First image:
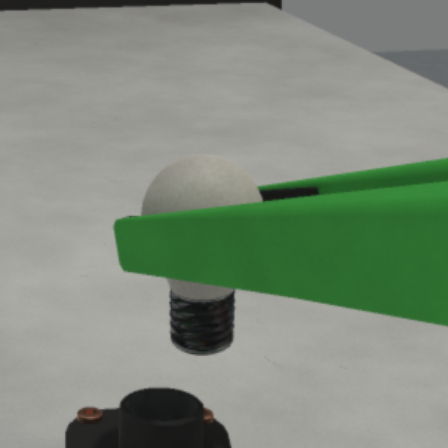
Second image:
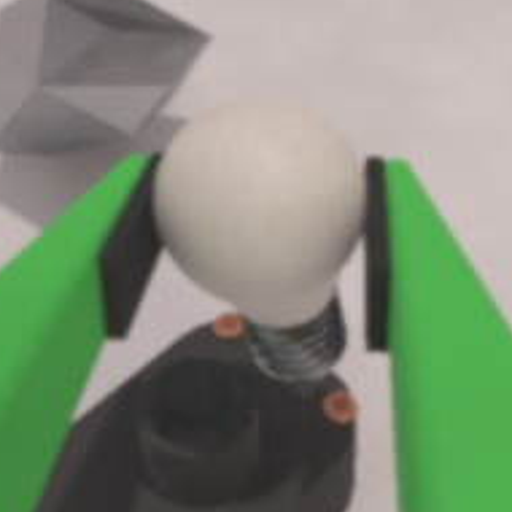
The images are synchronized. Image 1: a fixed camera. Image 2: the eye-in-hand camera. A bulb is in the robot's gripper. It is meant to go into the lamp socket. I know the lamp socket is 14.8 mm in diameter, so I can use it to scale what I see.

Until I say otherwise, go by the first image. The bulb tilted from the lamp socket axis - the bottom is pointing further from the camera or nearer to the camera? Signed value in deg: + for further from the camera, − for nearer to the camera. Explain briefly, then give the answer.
Bottom at (201, 339)
30 mm back along its center line: (202, 214)
If it were straight, that would be at (208, 205)
The difference has a component of 7.2 px nearer to the camera
At about 1.51 px/mm, that's 7.2 / 1.51 = 4.8 mm
Its back end leans asin(4.8 / 30) = 9° that way, so its bottom points further from the camera
=> 9
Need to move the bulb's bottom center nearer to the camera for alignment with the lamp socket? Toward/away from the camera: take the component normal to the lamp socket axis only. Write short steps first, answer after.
The first image: bottom at (201, 339), lamp socket at (161, 404)
The second image: bottom at (300, 342), lamp socket at (195, 402)
Let g be the gap along the axis, d the offset away from the first image's camera, and s the offset to the right in the first image
s ≈ 7.9 mm
In the first image it looks 14.3 mm out along the axis: 0.9 g + 0.44 d - 0.01 s = 14.3
In the second image it looks 15.9 mm across the axis (right is positive): 0.86 d + 0.51 s = 15.9
Solving: g = 9.2 mm, d = 13.8 mm
=> yes
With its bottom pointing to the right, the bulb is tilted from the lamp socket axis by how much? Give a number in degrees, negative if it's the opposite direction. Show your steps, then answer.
Bottom at (201, 339)
30 mm back along its center line: (202, 214)
If it were straight, that would be at (208, 205)
The difference has a component of 5.3 px to the left
At about 4.88 px/mm, that's 5.3 / 4.88 = 1.1 mm
Its back end leans asin(1.1 / 30) = 2° that way, so its bottom points to the right
=> 2
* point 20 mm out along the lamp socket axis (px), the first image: (164, 315)
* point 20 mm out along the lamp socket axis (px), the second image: (181, 311)
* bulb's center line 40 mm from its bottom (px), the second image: (242, 137)
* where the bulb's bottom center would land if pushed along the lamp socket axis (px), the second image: (301, 383)
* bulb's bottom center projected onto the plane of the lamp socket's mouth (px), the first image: (200, 378)
